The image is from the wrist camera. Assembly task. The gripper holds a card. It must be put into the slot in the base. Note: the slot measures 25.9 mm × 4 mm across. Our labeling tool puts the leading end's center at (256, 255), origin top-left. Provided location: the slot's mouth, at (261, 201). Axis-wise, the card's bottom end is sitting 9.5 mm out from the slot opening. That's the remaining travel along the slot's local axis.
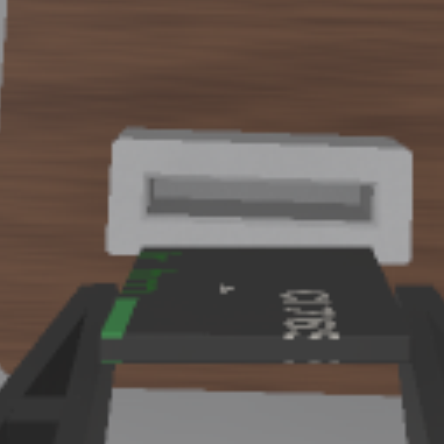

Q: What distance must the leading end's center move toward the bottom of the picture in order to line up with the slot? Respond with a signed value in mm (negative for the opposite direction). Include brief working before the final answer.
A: Leading end at (256, 255), slot at (261, 201)
Gap along the axis ≈ 9.5 mm
Pushed straight in, it lands at (254, 237)
Its miss has a component of 36.6 px toward the bottom of the picture
Scale that way ≈ 9.17 px/mm
Offset = 36.6 / 9.17 = 4.0 mm
Final answer: -4.0
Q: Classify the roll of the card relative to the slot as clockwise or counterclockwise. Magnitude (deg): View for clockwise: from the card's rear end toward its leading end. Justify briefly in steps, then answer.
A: Across its leading end, its midline runs from (142, 255) to (370, 255)
Matched to the slot, that would run from (142, 251) to (370, 260)
So it's rolled about 2° counterclockwise
Final answer: counterclockwise, 2°
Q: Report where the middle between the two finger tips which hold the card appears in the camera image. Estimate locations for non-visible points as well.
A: (256, 305)
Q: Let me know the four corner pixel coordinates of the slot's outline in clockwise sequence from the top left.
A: (148, 179), (374, 187), (373, 223), (146, 215)
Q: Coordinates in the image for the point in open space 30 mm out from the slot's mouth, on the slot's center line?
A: (273, 258)
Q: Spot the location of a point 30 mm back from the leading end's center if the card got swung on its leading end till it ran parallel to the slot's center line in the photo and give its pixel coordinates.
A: (268, 338)
